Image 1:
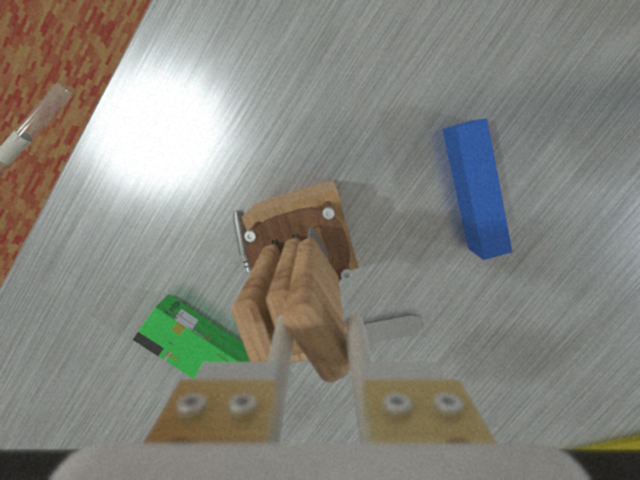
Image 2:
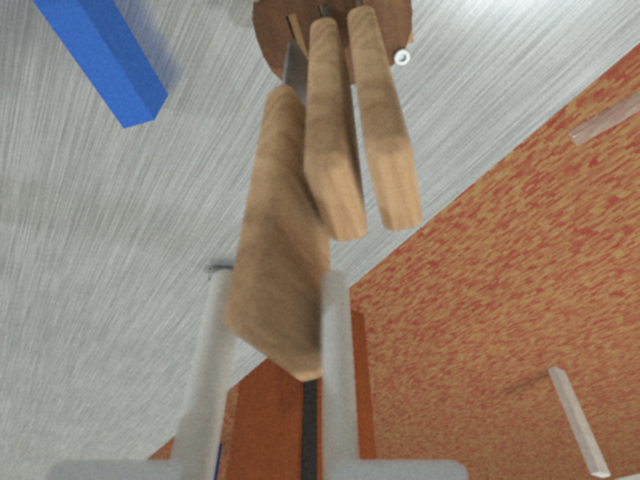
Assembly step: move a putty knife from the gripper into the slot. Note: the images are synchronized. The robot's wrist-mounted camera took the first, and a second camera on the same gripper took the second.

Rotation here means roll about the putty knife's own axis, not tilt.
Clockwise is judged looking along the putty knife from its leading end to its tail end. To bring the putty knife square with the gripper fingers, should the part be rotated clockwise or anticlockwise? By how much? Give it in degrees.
anticlockwise, 32 deg

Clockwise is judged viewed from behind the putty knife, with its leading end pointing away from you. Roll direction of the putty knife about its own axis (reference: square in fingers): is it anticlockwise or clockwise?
anticlockwise

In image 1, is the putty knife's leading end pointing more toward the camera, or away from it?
away
